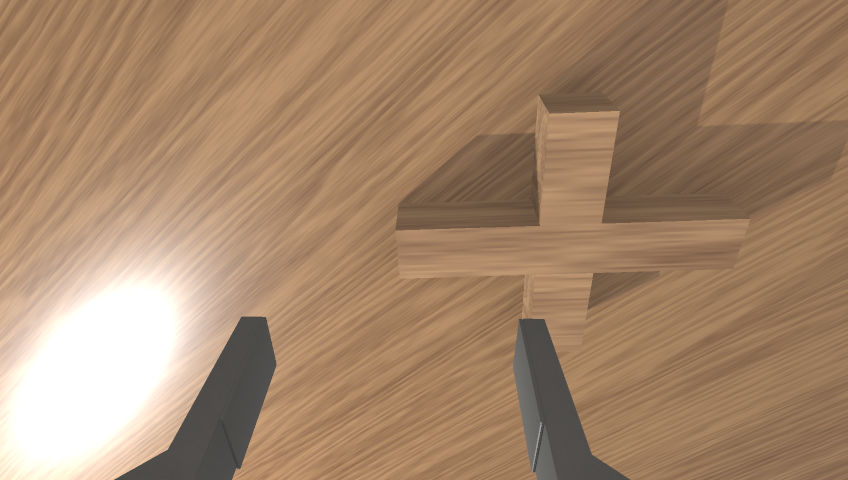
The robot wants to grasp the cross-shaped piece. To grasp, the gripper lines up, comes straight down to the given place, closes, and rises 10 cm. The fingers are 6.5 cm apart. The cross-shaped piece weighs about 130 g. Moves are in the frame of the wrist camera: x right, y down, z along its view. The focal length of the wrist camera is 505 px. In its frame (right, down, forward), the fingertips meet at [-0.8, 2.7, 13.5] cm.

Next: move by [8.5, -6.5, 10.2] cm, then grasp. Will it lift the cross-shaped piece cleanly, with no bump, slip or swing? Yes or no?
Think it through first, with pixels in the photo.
Open fingertips: [519, 158] and [658, 158]
Their height above the table: 1.5 cm
Way in: clear.
The fingers overlap it by 1.2 cm from their tips.
Width at the pads: 2.9 cm
Once gripped, the pads press on it head-on.
Weight: about 130 g
Center of mass: [561, 235], 4.3 cm horizontally from the middle of where it's gripped
The pads can hold that.
Answer: Yes

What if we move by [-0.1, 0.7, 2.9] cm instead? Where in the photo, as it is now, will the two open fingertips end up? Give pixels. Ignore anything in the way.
[293, 344] and [495, 346]

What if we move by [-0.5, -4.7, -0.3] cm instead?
[248, 162] and [497, 163]

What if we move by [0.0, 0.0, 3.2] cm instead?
[301, 321] and [497, 323]

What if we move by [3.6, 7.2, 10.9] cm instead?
[413, 445] and [548, 447]
